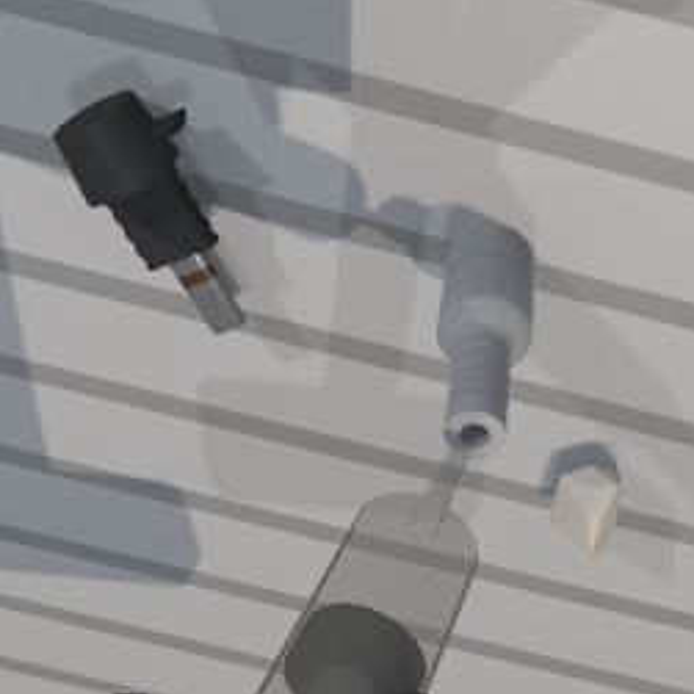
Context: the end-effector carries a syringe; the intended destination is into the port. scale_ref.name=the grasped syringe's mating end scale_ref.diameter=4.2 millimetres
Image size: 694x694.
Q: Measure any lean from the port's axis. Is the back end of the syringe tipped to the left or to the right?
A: left
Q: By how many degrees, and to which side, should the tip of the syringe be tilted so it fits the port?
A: 12° to the left
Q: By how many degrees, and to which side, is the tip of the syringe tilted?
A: 12° to the right
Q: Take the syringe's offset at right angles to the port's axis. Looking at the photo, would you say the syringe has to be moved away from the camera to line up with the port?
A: No
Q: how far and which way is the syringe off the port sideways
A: 1.9 mm left
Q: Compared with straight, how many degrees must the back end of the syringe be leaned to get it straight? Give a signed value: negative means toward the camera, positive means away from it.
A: +4°
